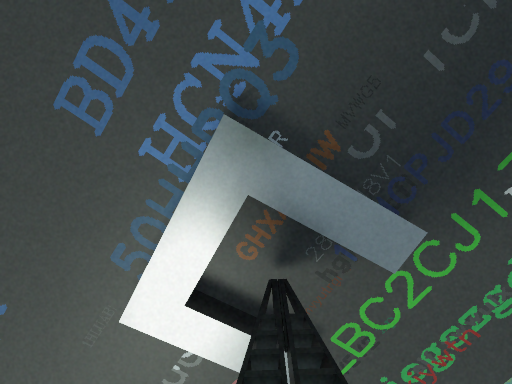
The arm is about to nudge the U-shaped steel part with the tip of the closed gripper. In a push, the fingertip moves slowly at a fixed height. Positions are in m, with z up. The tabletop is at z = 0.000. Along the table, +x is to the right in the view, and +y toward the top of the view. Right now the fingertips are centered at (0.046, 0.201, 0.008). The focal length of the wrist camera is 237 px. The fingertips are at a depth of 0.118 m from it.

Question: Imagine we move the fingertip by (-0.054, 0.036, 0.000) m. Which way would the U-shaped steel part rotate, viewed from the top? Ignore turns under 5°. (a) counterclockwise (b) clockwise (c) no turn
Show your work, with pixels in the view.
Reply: The push goes from (277, 282) to (161, 214).
In the view, it goes mostly left.
The center of mass is at (249, 262).
The push's line passes through the center of mass.
Pushing left, through the center of mass, slides it with almost no turn.
Answer: c

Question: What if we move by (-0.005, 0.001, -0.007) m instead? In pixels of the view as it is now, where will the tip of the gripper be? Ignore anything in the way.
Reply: (266, 272)

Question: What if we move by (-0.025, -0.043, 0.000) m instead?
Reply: (229, 351)

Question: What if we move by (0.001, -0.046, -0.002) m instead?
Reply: (277, 352)
